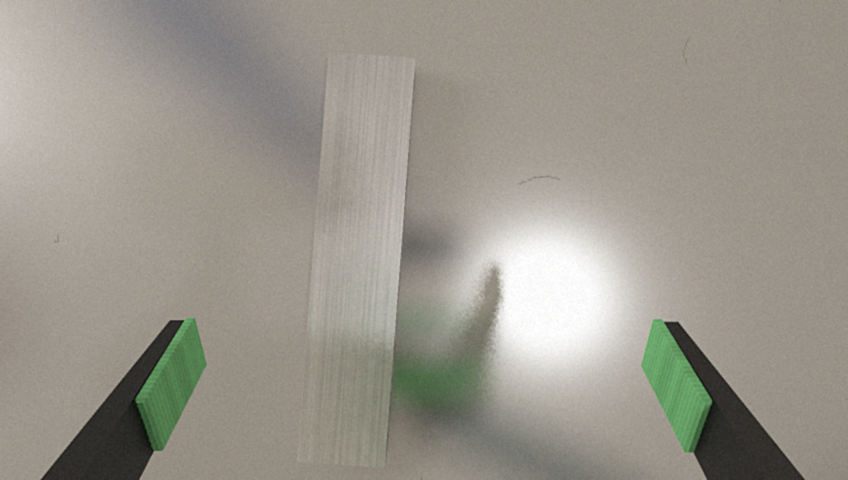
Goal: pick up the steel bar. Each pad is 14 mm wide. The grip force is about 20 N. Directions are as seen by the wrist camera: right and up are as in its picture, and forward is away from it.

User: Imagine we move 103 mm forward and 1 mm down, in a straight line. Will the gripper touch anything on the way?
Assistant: Yes.

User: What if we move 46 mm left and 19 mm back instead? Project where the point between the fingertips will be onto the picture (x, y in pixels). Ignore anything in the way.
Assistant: (187, 359)

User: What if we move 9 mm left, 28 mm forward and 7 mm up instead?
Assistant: (391, 297)

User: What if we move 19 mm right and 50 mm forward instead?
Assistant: (482, 312)

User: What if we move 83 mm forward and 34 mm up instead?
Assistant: (423, 211)

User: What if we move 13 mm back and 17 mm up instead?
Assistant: (423, 268)

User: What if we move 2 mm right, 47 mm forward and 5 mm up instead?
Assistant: (429, 296)

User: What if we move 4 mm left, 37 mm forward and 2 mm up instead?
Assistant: (411, 310)
